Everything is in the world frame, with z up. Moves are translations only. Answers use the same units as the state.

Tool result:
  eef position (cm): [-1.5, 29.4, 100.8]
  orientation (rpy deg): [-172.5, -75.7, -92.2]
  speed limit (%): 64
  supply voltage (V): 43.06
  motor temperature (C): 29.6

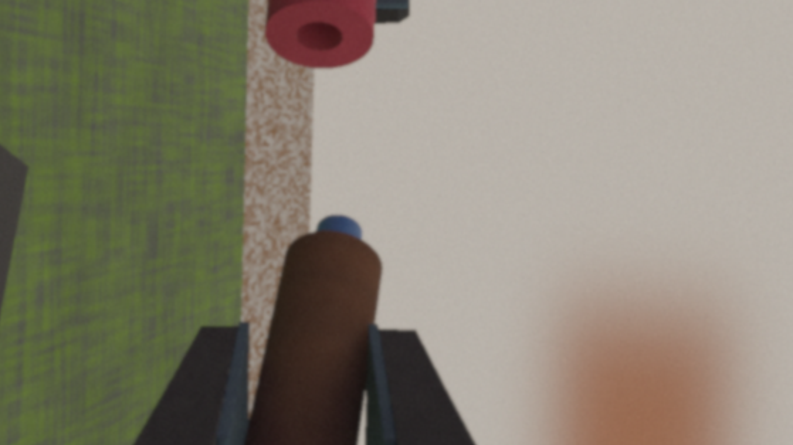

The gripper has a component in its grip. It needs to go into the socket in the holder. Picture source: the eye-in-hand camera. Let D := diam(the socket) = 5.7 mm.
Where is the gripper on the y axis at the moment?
29.4
